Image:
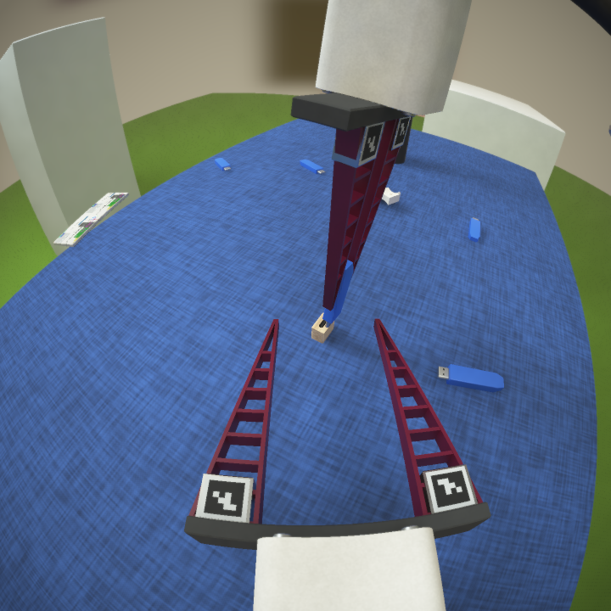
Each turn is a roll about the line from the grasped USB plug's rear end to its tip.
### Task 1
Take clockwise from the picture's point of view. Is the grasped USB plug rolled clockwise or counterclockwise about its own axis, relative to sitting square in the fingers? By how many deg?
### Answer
0.0°

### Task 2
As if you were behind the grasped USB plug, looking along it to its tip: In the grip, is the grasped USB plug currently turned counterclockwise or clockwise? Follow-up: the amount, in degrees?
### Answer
0.0°
